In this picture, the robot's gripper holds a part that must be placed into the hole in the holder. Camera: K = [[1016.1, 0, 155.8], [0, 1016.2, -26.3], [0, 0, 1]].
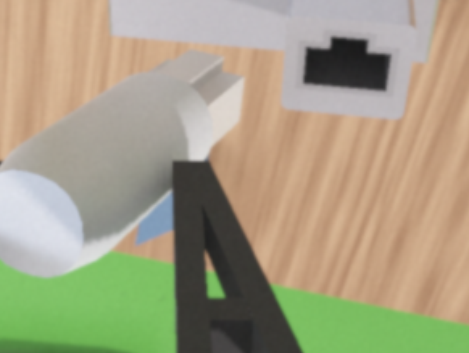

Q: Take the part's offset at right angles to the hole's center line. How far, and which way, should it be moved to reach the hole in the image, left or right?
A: 19.6 mm right
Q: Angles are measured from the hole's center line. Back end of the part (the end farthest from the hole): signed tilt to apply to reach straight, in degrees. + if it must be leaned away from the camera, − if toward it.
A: 21°
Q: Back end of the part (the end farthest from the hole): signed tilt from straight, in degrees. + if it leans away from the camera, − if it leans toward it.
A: -21°
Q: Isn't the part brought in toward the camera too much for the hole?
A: No
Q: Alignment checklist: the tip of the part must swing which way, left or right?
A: left
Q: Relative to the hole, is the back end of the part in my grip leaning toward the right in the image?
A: No
